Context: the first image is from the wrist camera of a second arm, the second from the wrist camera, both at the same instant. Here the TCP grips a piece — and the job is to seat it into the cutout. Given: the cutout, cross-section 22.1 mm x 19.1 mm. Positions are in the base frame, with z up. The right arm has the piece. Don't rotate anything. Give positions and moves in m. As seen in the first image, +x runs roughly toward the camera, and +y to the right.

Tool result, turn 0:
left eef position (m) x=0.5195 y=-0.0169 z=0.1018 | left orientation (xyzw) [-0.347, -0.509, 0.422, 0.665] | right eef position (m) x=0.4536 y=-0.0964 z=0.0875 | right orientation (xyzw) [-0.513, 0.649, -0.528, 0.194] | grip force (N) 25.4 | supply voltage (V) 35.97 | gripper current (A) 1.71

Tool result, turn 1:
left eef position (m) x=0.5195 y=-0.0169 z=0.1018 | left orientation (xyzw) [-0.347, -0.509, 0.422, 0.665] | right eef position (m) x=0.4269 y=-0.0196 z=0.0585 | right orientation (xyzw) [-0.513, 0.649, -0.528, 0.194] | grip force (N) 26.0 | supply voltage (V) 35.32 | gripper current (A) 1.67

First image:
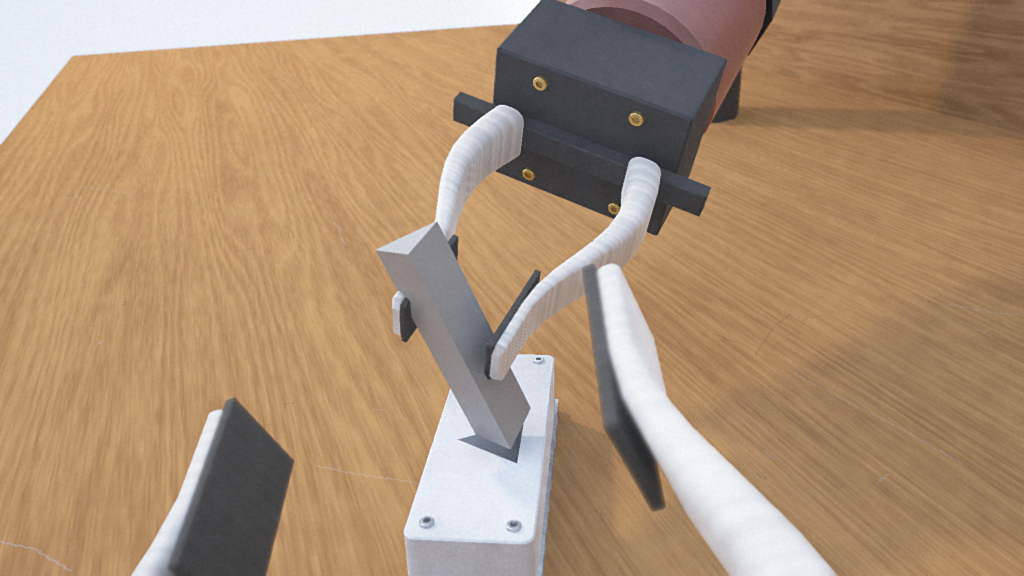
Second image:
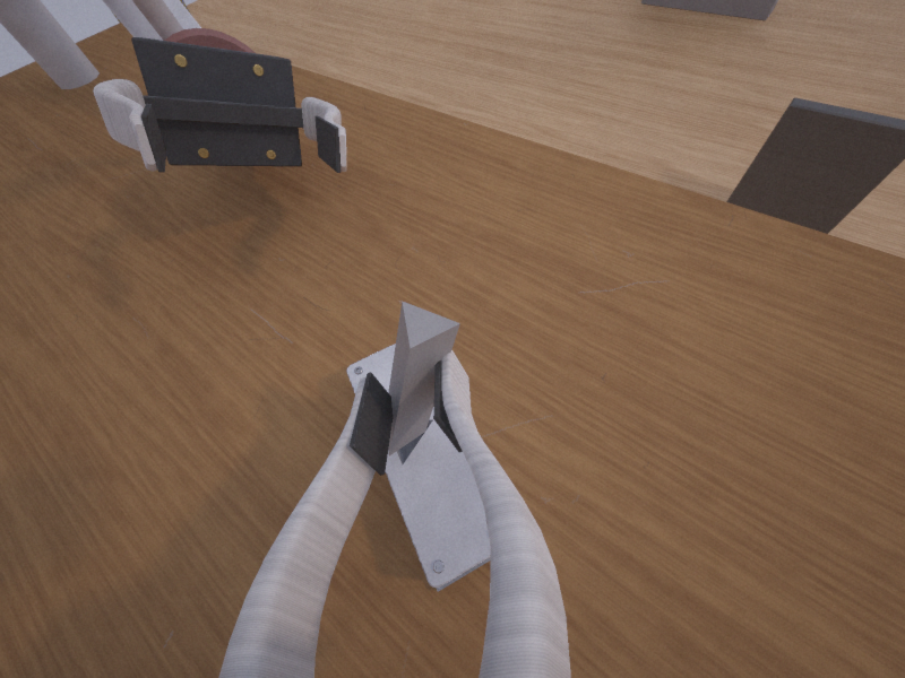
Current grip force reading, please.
26.0 N

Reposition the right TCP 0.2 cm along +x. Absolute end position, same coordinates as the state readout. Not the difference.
x=0.4289 y=-0.0196 z=0.0585
